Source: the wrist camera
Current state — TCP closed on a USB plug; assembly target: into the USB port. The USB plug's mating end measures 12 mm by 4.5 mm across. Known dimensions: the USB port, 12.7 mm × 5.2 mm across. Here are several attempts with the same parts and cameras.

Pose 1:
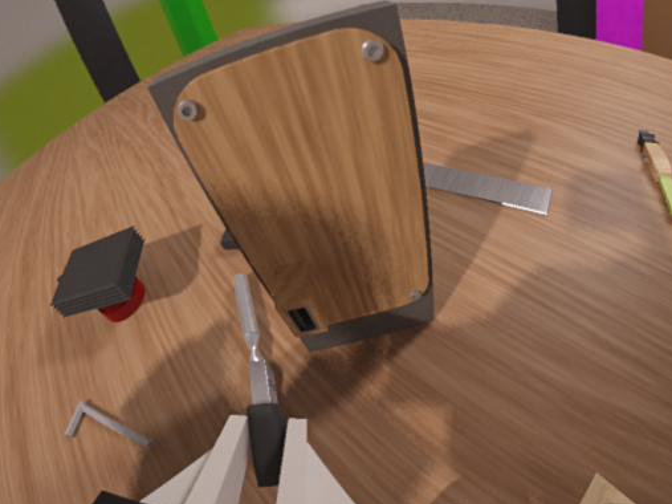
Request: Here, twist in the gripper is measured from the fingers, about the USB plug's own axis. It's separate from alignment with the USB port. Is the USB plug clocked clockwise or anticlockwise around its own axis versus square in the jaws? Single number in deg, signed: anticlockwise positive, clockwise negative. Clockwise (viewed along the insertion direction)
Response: +4.2
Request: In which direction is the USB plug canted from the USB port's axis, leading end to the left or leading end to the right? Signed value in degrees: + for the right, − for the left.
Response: -5.5
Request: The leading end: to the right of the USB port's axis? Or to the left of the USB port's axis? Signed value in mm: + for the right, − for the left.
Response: -11.8
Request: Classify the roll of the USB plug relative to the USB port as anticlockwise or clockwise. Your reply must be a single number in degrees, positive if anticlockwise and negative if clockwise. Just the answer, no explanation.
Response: -11.0
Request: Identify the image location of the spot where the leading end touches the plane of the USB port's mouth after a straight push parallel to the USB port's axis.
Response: (261, 327)
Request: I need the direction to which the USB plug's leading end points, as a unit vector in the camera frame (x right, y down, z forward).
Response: [-0.17, -0.68, 0.71]

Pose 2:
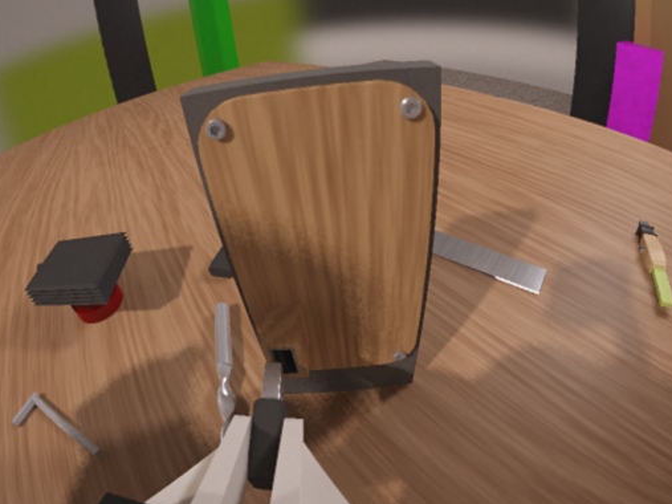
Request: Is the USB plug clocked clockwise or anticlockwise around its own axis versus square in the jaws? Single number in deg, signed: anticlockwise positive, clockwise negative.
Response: -0.3
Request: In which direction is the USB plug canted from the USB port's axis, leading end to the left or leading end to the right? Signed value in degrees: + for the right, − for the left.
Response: 0.0
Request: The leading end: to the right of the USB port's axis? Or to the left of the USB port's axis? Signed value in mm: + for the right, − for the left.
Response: -2.6
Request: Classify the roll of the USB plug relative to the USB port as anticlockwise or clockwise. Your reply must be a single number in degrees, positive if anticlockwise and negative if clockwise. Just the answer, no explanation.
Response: -6.9
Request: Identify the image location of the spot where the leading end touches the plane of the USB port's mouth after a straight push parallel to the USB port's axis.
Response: (275, 367)
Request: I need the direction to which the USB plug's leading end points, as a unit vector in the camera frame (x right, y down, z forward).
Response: [0.00, -0.49, 0.87]

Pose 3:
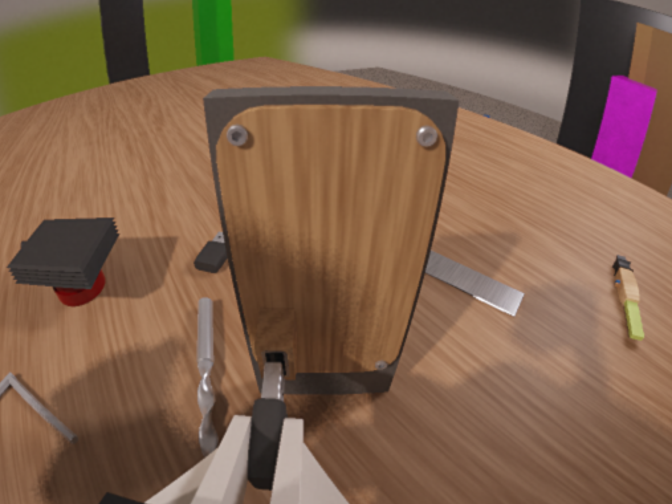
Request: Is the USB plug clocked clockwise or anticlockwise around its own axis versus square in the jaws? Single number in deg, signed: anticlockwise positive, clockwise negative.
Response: 0.0
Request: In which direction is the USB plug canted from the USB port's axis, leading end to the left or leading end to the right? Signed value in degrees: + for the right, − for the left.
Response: 0.0
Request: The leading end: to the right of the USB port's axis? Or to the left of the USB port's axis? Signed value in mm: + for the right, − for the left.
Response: 0.0
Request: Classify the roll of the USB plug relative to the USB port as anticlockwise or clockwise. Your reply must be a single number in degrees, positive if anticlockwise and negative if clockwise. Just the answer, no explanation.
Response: 0.0
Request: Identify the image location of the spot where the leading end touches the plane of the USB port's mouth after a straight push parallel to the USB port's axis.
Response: (276, 364)
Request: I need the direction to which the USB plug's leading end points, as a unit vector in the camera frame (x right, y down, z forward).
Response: [0.00, -0.49, 0.87]
